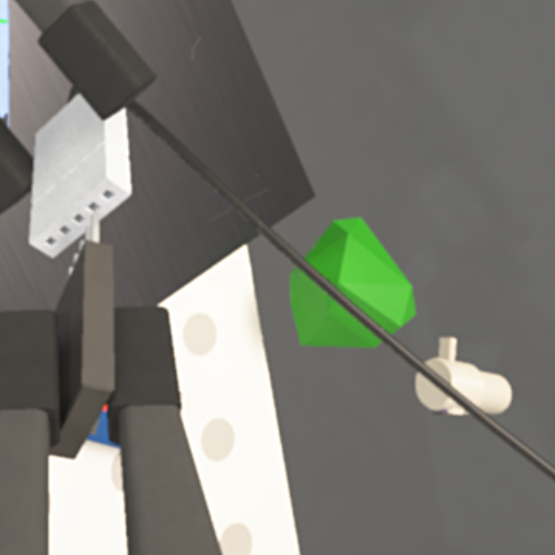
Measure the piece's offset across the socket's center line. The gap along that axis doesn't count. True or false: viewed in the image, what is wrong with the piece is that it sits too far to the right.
True
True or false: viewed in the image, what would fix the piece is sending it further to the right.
False
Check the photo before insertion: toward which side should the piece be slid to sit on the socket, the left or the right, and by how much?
The left, 0.7 mm
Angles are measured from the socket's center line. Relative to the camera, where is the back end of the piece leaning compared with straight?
Away from the camera
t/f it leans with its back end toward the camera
false
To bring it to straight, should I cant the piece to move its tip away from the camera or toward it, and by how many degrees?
Tip away from the camera, 2°
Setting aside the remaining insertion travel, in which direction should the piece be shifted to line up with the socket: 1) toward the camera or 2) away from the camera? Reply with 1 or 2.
1
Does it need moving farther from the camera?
No.
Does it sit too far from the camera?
Yes.
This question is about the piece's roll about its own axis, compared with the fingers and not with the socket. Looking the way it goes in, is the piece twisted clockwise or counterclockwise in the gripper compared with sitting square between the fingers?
It's twisted clockwise in the gripper.
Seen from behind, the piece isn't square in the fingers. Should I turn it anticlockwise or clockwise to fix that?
anticlockwise
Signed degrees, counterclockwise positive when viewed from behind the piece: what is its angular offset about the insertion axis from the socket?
+26
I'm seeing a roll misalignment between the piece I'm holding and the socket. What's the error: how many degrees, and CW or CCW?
26° CCW
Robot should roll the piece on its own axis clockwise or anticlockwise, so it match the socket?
clockwise
